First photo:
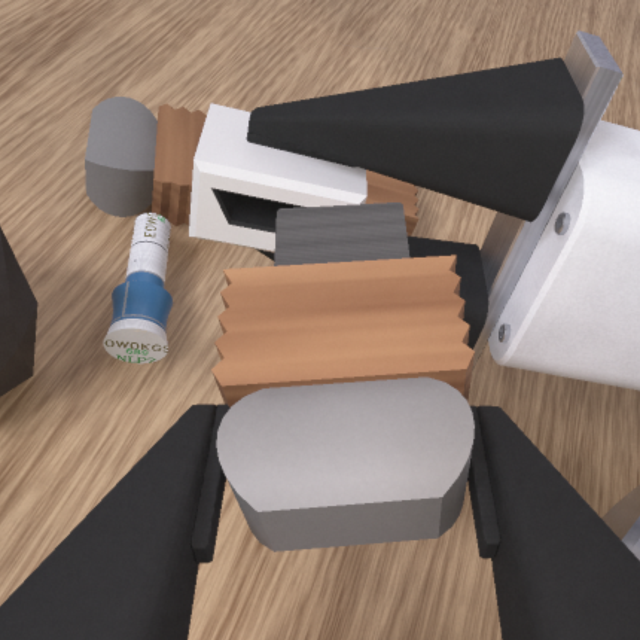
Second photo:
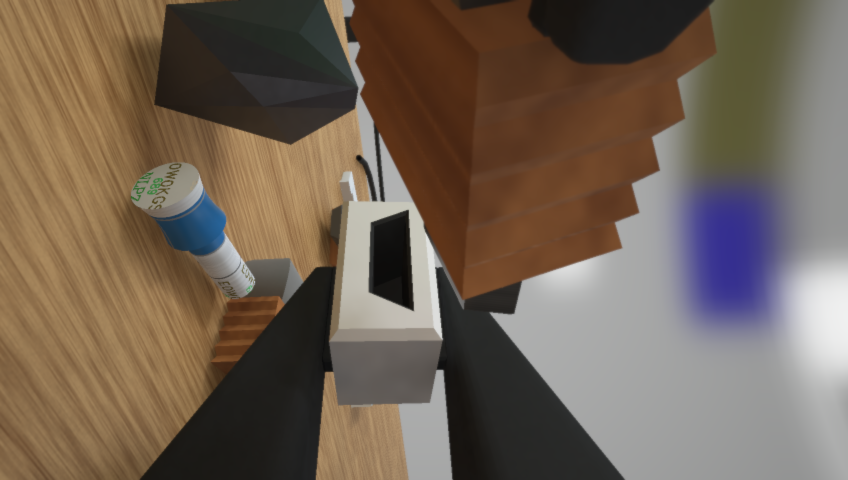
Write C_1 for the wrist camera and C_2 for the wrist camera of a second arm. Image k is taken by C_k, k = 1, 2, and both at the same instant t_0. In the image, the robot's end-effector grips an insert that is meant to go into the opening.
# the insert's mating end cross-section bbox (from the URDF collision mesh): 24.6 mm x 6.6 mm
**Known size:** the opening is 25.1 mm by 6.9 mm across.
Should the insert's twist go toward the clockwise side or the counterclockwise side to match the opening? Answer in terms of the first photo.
clockwise
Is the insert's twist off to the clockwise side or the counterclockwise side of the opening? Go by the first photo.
counterclockwise
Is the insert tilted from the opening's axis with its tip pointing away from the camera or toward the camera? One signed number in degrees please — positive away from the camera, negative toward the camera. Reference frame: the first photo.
-6
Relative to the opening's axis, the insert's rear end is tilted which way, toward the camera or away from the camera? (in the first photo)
Away
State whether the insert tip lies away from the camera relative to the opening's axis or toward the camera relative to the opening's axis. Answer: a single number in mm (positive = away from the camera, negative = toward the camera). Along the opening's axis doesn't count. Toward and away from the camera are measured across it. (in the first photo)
-9.6
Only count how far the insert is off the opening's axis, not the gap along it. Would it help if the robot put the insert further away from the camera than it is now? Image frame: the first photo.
Yes
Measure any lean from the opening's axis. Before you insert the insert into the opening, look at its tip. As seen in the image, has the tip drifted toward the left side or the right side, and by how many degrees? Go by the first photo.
The left side, 2 degrees
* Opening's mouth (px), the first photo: (274, 217)
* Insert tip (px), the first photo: (341, 217)
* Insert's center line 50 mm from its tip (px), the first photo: (350, 432)
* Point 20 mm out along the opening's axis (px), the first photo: (267, 274)
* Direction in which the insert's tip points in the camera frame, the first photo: [-0.09, -0.79, 0.61]
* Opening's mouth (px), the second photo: (390, 254)
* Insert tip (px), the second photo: (460, 263)
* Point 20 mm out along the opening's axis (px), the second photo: (393, 175)
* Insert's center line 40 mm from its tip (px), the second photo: (475, 9)
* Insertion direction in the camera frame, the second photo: [-0.08, 0.69, 0.72]
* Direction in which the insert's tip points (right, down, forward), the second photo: [0.03, 0.65, 0.76]
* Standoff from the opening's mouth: 12.1 mm
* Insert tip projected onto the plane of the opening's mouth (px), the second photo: (451, 306)
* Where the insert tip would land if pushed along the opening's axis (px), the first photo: (341, 185)
